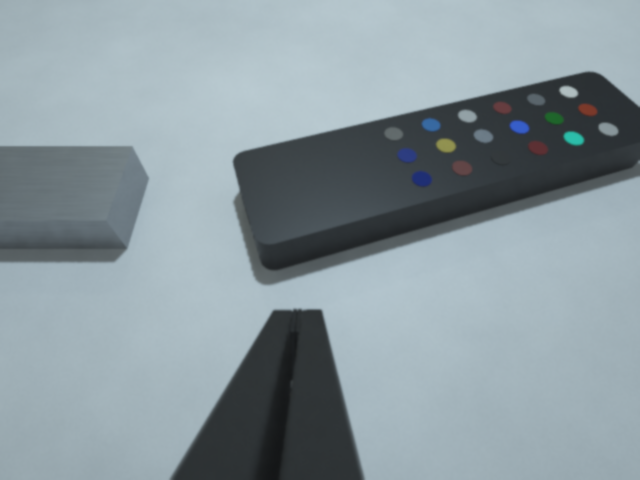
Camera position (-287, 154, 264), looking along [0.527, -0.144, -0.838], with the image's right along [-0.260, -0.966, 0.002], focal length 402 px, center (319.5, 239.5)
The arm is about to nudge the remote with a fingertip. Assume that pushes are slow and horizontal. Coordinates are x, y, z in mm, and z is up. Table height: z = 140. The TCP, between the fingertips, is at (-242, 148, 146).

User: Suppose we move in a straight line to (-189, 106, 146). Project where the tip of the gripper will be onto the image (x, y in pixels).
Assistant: (372, 177)

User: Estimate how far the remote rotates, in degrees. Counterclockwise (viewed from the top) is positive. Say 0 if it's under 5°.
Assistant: -19
